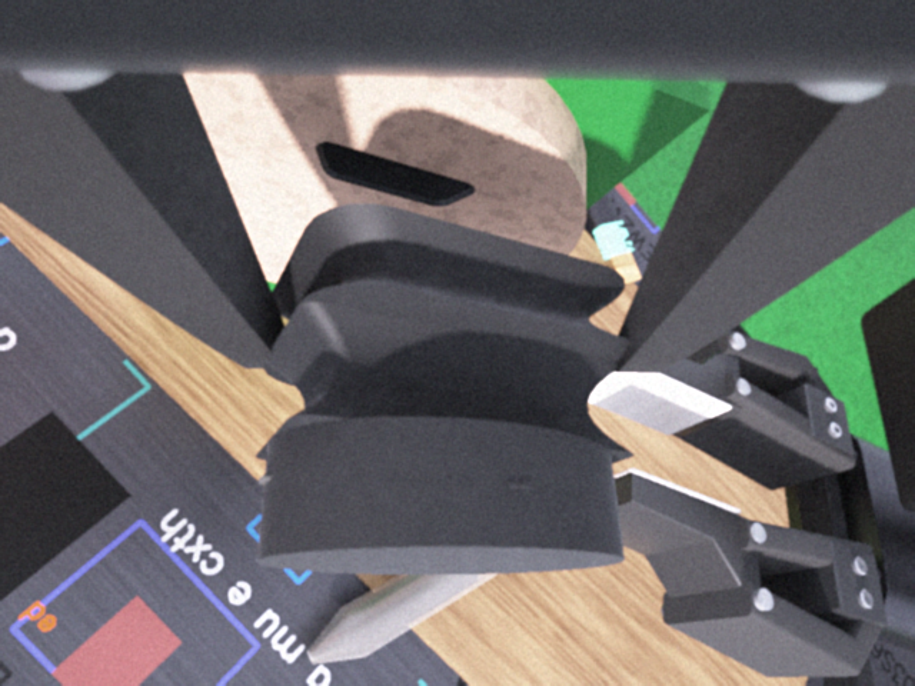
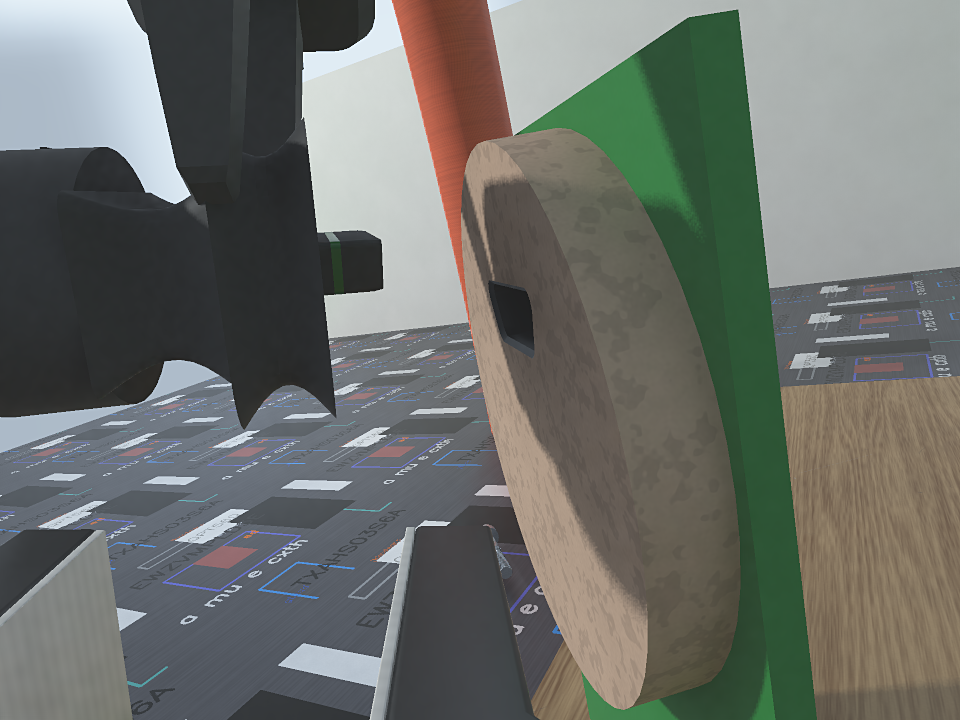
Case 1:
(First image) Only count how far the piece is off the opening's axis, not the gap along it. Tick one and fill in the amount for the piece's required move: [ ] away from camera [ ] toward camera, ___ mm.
Away from camera, 13.3 mm
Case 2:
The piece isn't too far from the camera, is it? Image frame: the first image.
No, it isn't.
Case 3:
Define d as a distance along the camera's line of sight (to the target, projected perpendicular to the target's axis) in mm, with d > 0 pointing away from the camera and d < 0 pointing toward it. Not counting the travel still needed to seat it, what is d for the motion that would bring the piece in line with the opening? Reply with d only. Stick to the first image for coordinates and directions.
13.3
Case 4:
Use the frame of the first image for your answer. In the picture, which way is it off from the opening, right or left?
right
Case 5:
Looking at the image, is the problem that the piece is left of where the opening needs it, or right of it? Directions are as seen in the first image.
It's right of it.
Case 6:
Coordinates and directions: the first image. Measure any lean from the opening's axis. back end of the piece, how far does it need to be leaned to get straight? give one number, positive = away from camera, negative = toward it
+6°
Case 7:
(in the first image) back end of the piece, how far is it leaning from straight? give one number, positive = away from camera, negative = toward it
-6°
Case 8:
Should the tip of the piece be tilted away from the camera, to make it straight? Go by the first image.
No
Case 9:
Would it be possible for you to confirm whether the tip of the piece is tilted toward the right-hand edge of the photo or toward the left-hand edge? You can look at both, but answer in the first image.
It is tilted toward the left-hand edge.
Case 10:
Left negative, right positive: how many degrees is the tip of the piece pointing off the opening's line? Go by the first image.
-5°
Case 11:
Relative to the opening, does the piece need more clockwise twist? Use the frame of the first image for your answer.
No.
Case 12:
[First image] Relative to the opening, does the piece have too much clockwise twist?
Yes.
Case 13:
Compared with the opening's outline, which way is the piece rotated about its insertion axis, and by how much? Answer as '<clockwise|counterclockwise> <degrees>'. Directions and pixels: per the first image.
clockwise 4
